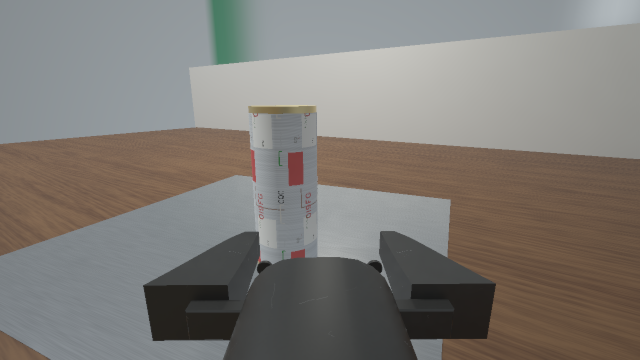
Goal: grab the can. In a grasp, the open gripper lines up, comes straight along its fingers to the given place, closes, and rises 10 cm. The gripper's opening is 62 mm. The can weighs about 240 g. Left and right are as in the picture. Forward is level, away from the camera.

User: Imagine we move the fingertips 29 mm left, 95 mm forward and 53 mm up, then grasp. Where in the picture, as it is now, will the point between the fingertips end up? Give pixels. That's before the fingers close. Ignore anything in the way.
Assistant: [281, 124]

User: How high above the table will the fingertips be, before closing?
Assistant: 120 mm

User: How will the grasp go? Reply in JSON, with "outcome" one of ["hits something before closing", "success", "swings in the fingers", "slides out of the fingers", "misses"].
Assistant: {"outcome": "success"}

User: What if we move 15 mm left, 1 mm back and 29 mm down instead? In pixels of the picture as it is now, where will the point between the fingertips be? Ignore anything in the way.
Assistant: [291, 292]

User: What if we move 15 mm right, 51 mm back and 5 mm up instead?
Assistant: [361, 296]

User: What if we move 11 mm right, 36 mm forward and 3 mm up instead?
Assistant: [336, 211]

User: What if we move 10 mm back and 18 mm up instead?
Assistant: [319, 216]
